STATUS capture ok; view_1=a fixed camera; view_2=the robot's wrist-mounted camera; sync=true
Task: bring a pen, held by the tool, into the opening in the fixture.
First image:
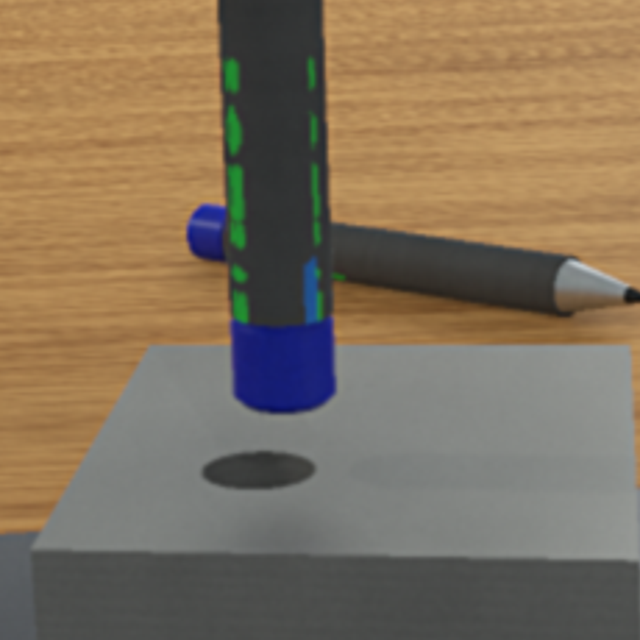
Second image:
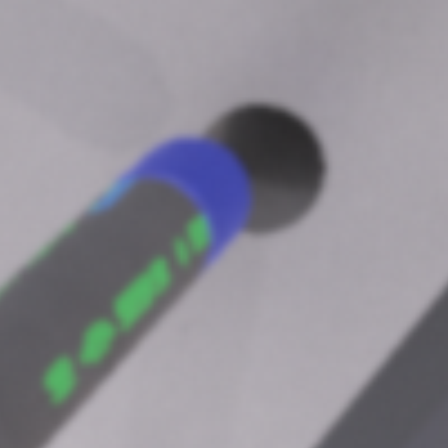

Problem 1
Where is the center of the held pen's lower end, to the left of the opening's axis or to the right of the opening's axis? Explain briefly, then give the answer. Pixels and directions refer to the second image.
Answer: Leading end at (192, 194), opening at (256, 171)
Gap along the axis ≈ 7.4 mm
Pushed straight in, it lands at (224, 160)
Its miss has a component of 33.9 px to the left
Scale that way ≈ 10.91 px/mm
Offset = 33.9 / 10.91 = 3.1 mm
So: Left
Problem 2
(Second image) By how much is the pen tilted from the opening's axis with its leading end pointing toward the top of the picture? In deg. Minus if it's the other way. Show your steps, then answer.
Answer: Leading end at (192, 194)
30 mm back along its center line: (34, 353)
If it were straight, that would be at (36, 357)
The difference has a component of 3.5 px toward the top of the picture
At about 11.2 px/mm, that's 3.5 / 11.2 = 0.3 mm
Its tail end leans asin(0.3 / 30) = 1° that way, so its leading end points toward the bottom of the picture
So: -1
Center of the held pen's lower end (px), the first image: (284, 400)
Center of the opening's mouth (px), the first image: (258, 470)
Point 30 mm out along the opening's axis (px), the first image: (245, 192)
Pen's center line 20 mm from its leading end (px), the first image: (278, 215)
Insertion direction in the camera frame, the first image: [0.06, 0.99, 0.16]
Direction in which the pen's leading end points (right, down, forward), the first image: [0.05, 0.98, 0.17]
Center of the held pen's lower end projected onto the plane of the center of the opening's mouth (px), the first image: (287, 468)
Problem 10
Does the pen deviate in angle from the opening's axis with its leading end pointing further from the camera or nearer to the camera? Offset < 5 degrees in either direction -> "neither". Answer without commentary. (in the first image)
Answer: neither
